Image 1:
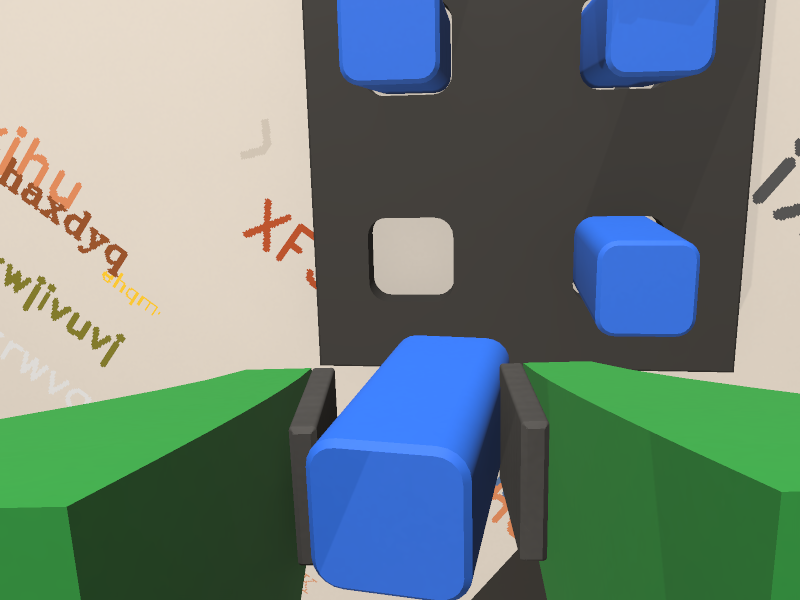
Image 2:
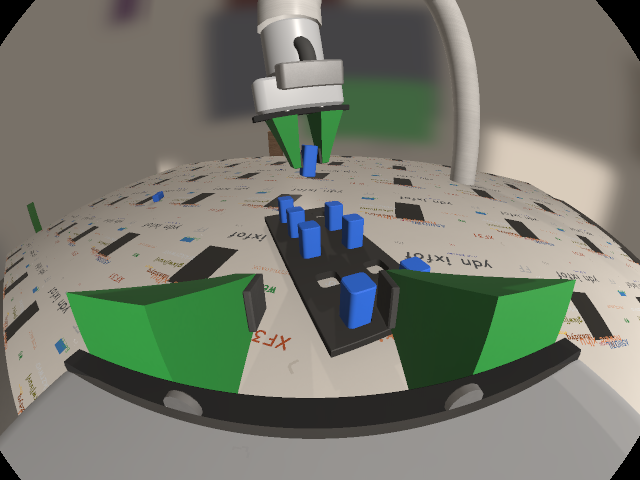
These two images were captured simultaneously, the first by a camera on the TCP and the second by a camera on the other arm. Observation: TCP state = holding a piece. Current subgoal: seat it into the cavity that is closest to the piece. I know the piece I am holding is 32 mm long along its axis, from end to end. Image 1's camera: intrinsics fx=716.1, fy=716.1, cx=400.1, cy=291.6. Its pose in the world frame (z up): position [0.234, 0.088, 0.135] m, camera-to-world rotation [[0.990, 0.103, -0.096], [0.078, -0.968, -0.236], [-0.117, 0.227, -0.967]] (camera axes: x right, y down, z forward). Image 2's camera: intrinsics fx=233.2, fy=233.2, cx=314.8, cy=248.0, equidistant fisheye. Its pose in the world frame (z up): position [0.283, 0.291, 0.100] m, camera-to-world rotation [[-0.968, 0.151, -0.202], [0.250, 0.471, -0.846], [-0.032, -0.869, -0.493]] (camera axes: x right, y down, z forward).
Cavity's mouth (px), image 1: [410, 260]
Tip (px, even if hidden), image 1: [452, 389]
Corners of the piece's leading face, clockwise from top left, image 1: [401, 337], [505, 342], [504, 441], [404, 434]
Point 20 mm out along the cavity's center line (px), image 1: [397, 284]
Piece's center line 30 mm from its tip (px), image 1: [392, 511]
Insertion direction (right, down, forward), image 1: [0.12, -0.23, 0.97]
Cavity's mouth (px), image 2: [319, 214]
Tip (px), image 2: [307, 175]
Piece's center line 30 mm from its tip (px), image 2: [309, 147]
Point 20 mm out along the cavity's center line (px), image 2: [319, 196]
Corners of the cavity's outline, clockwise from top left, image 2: [310, 212], [323, 210], [329, 215], [315, 217]
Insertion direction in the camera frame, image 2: [0.03, 0.87, 0.49]
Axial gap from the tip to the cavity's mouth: 41.8 mm
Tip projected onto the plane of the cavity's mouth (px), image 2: [308, 212]
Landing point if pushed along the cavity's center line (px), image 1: [463, 307]
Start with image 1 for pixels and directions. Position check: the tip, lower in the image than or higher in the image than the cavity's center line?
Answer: Lower
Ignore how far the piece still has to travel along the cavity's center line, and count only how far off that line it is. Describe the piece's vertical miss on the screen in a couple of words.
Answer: Too far down
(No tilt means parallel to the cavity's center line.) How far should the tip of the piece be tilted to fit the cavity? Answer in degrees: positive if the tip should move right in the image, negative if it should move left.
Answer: -7.2°
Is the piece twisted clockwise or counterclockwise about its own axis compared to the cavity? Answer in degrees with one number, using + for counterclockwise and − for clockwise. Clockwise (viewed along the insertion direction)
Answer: 0.4
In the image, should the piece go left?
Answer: Yes
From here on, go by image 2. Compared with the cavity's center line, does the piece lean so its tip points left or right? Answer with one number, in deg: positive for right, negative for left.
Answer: -6.9
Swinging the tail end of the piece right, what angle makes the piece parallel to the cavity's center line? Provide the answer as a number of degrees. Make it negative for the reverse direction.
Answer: -6.9
